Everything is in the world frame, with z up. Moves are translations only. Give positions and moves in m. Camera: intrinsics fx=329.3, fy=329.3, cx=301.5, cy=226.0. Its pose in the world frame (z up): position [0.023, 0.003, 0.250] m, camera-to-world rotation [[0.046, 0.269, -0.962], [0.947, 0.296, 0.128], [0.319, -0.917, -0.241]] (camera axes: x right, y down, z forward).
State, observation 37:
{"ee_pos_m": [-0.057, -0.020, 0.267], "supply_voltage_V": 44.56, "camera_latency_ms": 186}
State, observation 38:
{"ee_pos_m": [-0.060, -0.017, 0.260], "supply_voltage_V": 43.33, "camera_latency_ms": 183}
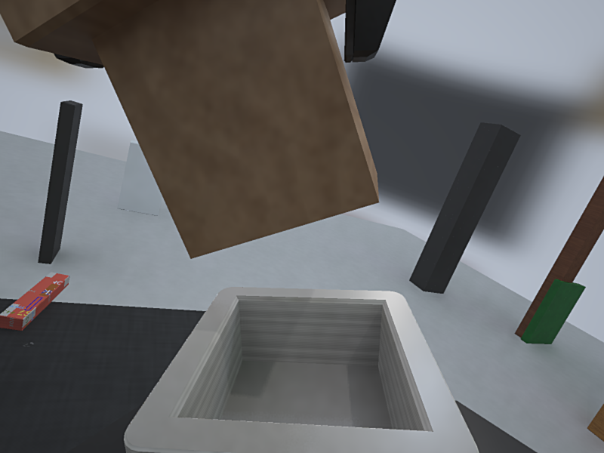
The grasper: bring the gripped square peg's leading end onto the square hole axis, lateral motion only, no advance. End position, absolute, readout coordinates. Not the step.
[-0.043, -0.016, 0.260]

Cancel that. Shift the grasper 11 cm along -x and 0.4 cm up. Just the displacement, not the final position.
[-0.110, 0.000, 0.004]
